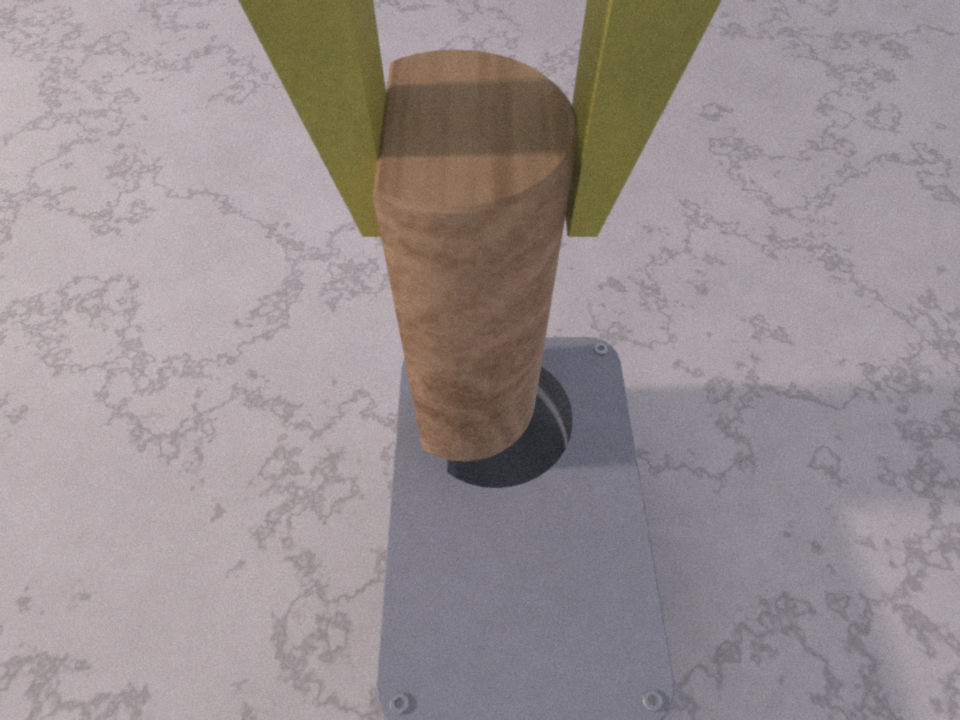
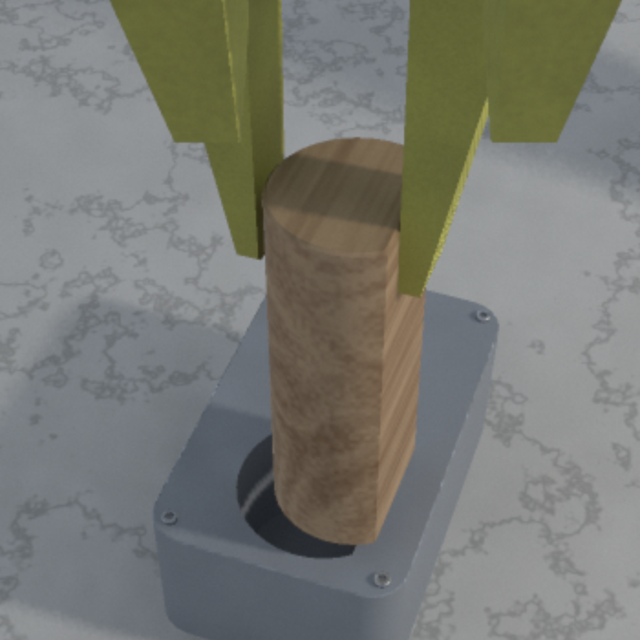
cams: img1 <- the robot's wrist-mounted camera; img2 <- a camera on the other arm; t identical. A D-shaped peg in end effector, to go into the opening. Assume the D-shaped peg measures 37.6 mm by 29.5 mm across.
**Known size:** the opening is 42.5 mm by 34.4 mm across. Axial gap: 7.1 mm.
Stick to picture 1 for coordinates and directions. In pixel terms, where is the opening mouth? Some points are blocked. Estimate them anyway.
(495, 416)

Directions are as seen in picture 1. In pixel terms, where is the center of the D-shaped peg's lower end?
(465, 397)

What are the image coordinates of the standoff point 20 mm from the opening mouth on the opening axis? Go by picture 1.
(494, 376)

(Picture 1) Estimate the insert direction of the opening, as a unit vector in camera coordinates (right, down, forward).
[0.03, 0.57, 0.82]

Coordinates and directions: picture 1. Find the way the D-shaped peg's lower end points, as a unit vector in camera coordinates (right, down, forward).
[0.00, 0.53, 0.85]

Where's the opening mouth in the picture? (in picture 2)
(323, 487)

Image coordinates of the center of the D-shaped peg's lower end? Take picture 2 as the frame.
(352, 484)

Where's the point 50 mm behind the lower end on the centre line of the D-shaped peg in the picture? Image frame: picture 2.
(356, 331)

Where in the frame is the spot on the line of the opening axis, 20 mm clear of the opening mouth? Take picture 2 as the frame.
(324, 435)

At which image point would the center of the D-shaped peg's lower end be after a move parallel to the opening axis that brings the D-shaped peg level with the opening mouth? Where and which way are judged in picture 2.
(351, 502)

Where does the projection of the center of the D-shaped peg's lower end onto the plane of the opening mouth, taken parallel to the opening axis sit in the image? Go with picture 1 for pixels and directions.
(466, 410)

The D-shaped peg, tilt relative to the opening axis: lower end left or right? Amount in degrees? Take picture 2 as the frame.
right, 1°

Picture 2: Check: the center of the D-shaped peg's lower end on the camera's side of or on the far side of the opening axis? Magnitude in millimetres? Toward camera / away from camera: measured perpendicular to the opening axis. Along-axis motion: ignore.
camera's side, 4.4 mm

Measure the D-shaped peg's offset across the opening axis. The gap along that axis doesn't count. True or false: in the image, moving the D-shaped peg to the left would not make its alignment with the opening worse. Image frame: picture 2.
True

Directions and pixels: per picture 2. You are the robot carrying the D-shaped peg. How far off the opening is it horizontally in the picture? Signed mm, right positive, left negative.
+7.2 mm
